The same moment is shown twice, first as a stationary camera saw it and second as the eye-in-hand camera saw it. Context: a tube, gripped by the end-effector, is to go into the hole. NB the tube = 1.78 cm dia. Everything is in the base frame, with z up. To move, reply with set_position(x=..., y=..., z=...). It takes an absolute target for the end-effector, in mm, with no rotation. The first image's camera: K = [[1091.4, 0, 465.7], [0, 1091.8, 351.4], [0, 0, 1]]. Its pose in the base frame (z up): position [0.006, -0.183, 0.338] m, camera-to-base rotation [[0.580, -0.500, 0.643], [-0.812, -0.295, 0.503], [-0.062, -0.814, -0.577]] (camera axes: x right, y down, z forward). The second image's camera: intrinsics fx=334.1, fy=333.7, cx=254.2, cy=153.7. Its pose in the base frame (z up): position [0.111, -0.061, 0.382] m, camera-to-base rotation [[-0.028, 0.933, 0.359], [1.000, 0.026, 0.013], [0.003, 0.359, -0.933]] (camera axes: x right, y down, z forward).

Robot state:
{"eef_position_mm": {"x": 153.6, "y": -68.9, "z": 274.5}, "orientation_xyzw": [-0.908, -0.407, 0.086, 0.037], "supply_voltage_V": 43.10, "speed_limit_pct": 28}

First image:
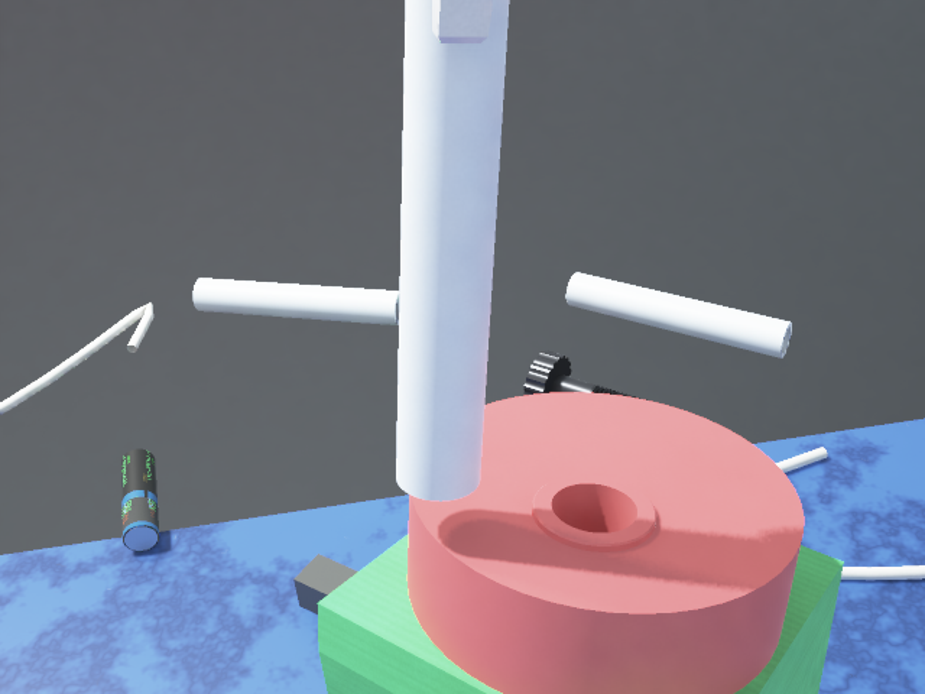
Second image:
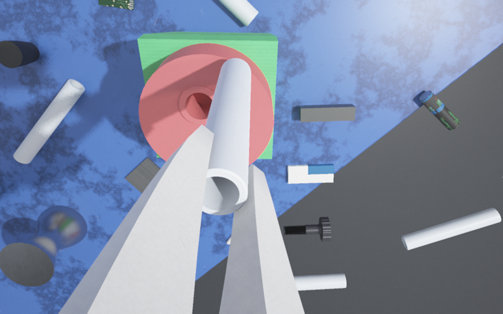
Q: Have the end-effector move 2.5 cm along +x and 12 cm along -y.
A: set_position(x=178.6, y=-188.9, z=274.5)
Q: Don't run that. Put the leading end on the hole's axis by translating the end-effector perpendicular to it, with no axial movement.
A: set_position(x=179.6, y=-93.0, z=269.6)
